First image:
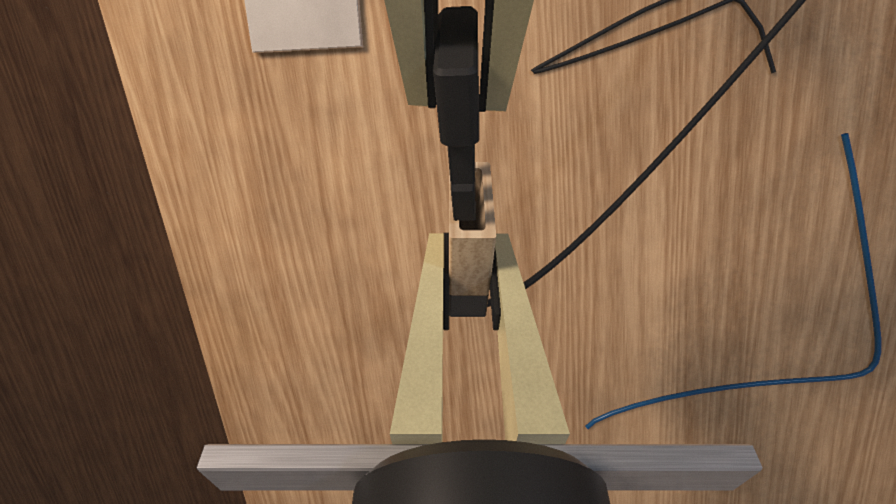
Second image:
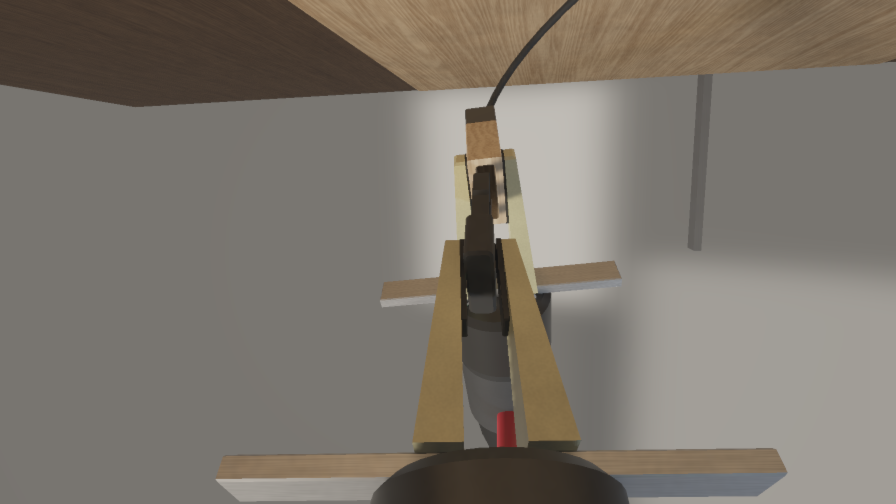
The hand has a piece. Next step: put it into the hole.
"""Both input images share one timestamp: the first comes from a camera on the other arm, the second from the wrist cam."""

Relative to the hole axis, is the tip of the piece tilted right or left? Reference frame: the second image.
Right
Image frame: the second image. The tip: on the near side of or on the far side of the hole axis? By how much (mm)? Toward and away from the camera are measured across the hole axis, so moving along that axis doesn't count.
0.0 mm
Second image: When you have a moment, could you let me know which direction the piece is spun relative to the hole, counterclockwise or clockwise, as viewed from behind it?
Clockwise
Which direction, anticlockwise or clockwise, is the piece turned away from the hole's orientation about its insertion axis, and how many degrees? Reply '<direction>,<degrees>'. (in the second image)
clockwise,2
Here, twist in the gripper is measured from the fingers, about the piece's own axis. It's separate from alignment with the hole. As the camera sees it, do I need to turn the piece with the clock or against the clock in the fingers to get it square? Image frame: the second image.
with
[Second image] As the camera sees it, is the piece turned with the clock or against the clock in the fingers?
against
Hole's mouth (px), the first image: (471, 197)
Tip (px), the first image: (464, 192)
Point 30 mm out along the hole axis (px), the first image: (475, 113)
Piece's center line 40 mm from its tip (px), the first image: (458, 69)
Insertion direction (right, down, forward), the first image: [0.00, 0.62, 0.78]
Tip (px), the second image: (483, 197)
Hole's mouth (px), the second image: (487, 193)
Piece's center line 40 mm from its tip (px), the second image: (481, 267)
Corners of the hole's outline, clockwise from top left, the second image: (474, 166), (494, 163), (499, 218), (481, 220)
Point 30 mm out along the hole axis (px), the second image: (492, 242)
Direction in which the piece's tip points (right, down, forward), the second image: [0.07, -0.68, 0.73]
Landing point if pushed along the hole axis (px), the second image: (482, 194)
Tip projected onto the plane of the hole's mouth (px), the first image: (464, 197)
